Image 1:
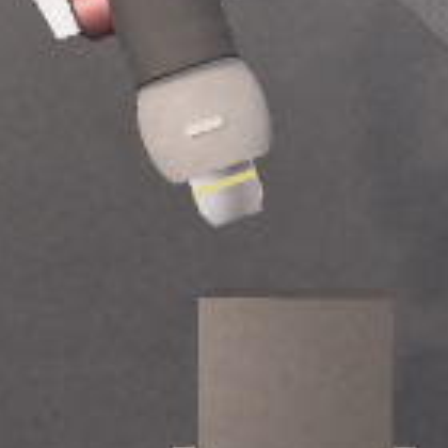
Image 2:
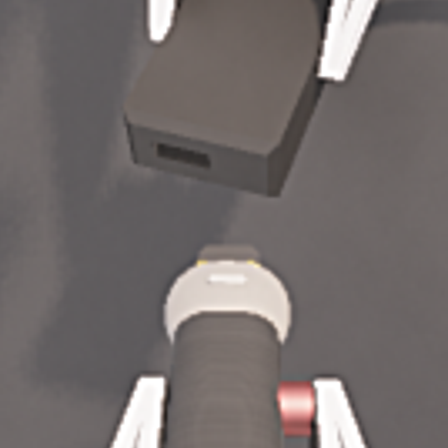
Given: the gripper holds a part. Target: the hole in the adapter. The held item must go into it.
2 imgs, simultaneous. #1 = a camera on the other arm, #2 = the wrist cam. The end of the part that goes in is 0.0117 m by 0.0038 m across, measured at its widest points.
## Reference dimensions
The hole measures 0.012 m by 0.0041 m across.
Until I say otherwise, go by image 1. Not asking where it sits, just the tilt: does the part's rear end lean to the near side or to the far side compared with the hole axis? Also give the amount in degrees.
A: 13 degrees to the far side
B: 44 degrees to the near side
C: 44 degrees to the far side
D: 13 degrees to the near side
D
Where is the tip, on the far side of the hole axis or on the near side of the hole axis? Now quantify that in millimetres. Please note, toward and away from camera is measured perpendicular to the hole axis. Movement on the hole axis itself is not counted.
8 mm to the far side
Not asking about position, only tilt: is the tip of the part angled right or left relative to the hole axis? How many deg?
19 degrees right
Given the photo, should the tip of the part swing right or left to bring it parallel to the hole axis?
Left
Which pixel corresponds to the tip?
[237, 218]
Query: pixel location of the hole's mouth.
[317, 291]
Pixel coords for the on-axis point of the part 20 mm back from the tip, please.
[199, 105]
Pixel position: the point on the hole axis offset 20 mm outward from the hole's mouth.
[318, 173]
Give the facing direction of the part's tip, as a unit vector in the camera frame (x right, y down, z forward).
[0.30, 0.91, 0.28]
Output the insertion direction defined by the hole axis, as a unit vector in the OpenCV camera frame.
[-0.01, 1.00, 0.06]
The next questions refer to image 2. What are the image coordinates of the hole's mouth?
[181, 155]
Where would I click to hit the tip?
[229, 250]
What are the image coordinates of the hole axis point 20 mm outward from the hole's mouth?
[143, 231]
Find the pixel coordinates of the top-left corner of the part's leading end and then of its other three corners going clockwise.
[206, 245], [251, 245], [251, 256], [206, 256]
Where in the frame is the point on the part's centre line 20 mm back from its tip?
[227, 323]
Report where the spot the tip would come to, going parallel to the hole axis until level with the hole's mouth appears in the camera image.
[251, 199]
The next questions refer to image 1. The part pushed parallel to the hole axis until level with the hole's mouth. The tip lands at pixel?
[237, 294]
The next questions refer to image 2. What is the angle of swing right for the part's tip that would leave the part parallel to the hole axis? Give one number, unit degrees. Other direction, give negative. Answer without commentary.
13
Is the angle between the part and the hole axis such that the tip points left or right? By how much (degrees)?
13 degrees left
